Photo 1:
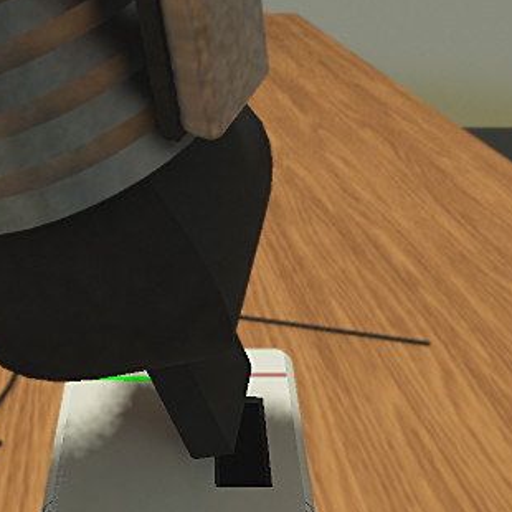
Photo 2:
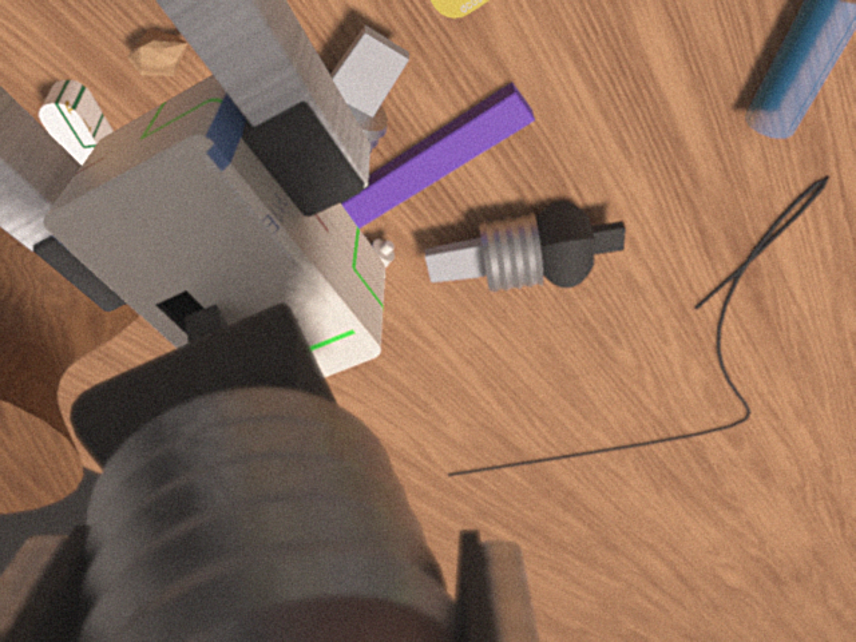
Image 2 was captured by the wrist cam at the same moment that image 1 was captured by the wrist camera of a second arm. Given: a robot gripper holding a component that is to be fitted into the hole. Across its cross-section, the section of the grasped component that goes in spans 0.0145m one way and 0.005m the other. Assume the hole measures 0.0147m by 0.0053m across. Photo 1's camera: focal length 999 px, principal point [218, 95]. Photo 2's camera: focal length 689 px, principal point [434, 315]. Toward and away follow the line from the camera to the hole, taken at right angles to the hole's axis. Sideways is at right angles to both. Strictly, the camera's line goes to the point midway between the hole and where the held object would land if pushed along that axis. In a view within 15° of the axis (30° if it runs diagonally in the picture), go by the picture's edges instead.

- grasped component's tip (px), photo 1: [224, 412]
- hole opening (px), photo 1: [240, 438]
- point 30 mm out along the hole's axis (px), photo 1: [249, 211]
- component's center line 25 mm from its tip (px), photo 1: [142, 245]
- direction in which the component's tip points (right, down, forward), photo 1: [0.37, 0.86, 0.36]
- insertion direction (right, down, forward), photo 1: [-0.03, 0.94, 0.35]
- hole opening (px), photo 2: [204, 330]
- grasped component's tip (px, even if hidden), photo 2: [221, 344]
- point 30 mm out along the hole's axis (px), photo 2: [149, 492]
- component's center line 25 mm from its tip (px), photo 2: [239, 440]
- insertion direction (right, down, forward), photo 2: [-0.02, -0.67, 0.74]
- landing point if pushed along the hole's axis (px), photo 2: [223, 335]
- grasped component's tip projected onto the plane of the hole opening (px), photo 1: [224, 425]
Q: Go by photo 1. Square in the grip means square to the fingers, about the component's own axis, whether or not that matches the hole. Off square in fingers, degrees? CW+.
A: -19°
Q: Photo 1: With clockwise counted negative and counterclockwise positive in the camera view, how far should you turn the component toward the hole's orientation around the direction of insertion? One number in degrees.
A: +13°
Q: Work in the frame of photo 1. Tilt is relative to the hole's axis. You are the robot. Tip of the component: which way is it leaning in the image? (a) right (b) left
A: a
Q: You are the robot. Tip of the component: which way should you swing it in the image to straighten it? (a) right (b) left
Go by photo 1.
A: b
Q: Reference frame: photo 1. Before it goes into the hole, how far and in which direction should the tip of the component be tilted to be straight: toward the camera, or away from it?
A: 3° toward the camera
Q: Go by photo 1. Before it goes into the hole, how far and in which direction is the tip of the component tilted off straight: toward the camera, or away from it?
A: 3° away from the camera
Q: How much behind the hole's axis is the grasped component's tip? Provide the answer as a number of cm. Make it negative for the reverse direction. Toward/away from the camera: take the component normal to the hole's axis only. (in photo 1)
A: 0.23
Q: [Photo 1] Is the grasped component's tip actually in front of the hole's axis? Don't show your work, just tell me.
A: no
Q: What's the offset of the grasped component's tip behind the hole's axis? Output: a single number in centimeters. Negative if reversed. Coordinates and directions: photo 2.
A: 0.01
